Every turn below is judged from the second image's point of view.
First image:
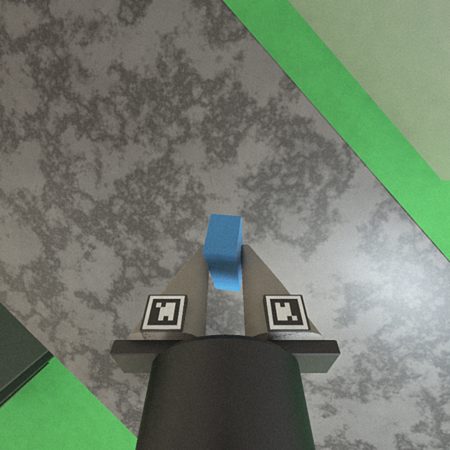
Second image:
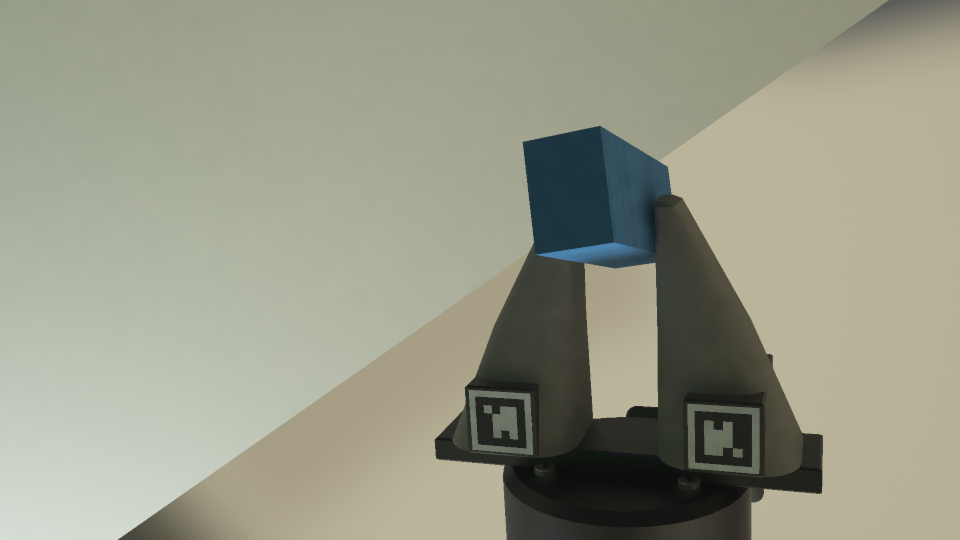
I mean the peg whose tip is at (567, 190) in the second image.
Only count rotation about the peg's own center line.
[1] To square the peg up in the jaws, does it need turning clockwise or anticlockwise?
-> clockwise
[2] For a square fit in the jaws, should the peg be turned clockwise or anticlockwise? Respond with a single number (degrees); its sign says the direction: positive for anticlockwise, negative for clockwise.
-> -9
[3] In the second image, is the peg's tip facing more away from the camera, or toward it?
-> toward
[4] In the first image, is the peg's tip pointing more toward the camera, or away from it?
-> away
